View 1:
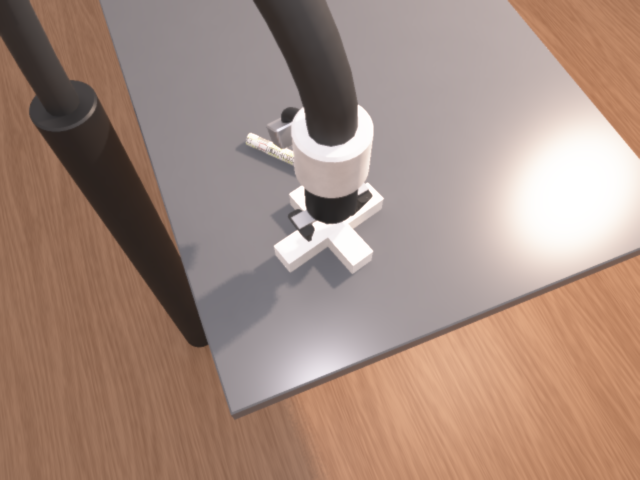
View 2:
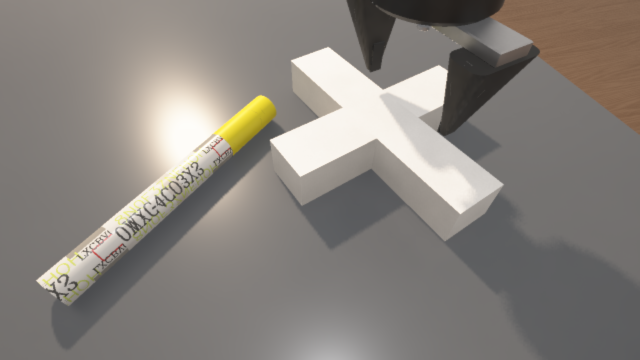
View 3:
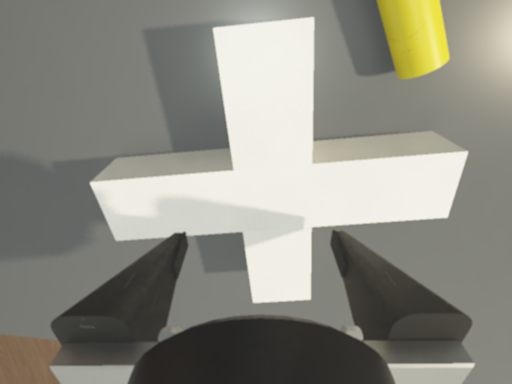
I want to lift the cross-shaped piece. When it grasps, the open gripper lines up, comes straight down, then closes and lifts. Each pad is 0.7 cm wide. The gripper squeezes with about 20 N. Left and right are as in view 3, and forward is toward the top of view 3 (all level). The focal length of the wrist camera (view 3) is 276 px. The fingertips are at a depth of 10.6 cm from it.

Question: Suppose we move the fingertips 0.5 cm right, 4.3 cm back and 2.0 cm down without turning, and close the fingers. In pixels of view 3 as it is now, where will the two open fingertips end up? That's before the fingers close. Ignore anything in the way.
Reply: [215, 276] and [320, 275]

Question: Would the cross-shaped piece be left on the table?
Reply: No.

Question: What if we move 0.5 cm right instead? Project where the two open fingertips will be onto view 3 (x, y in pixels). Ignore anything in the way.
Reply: [200, 237] and [344, 236]

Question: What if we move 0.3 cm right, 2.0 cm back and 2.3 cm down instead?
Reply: [208, 239] and [320, 238]

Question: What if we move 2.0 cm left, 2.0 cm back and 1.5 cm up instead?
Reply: [131, 304] and [278, 303]

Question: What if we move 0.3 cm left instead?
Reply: [180, 238] and [324, 237]
